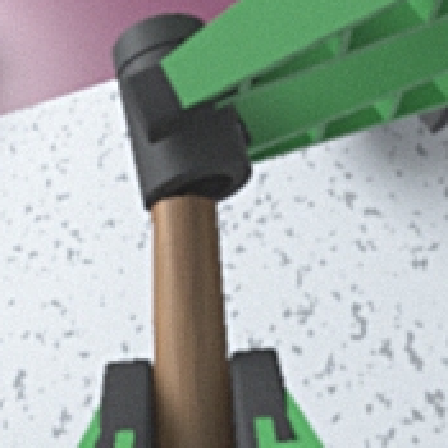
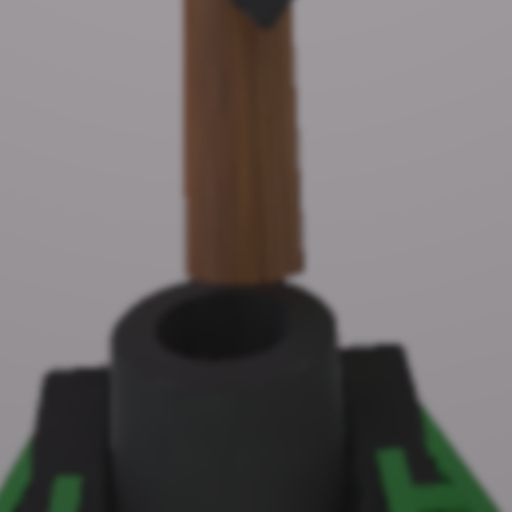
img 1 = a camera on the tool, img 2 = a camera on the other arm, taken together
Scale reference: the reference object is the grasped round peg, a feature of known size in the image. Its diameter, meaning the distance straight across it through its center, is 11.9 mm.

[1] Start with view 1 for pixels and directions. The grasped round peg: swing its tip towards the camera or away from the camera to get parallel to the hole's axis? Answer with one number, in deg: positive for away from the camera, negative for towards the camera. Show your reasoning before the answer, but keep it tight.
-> If it were straight, the grasped round peg would be seen about 72° from end-on
It's seen about 70° from end-on
Its rear end leans 72 - 70 = 2° towards the camera, so its tip points away from the camera
=> -2

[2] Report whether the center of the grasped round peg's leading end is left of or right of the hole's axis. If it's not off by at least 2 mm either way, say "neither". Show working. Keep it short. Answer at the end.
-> Tip at (184, 209), hole at (199, 191)
Gap along the axis ≈ 3.0 mm
Pushed straight in, it lands at (180, 192)
Its miss has a component of 19.0 px left
Scale that way ≈ 5.52 px/mm
Offset = 19.0 / 5.52 = 3.4 mm
=> Left

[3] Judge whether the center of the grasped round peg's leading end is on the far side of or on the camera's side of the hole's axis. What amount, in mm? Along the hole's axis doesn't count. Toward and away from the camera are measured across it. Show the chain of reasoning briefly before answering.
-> View 1: tip at (184, 209), hole at (199, 191)
View 2: tip at (244, 270), hole at (223, 324)
Let g be the gap along the axis, d the offset away from view 1's camera, and s the offset to the right in view 1
s ≈ -3.4 mm
In view 1 it looks 2.0 mm out along the axis: 0.95 g + 0.32 d = 2.0
In view 2 it looks 2.3 mm across the axis (right is positive): -1.0 d + 0.08 s = 2.3
Solving: g = 3.0 mm, d = -2.6 mm
=> Camera's side, 2.6 mm

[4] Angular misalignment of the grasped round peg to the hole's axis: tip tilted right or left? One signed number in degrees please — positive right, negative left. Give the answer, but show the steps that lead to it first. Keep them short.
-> Tip at (184, 209)
30 mm back along its center line: (194, 428)
If it were straight, that would be at (236, 418)
The difference has a component of 43.1 px left
At about 6.94 px/mm, that's 43.1 / 6.94 = 6.2 mm
Its rear end leans asin(6.2 / 30) = 12° that way, so its tip points right
=> +12
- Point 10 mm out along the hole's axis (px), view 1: (215, 249)
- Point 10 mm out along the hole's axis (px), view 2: (218, 208)
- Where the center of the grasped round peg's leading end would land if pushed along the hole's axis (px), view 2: (246, 303)

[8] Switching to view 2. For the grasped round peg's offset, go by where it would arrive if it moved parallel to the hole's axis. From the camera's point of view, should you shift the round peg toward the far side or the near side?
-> The near side
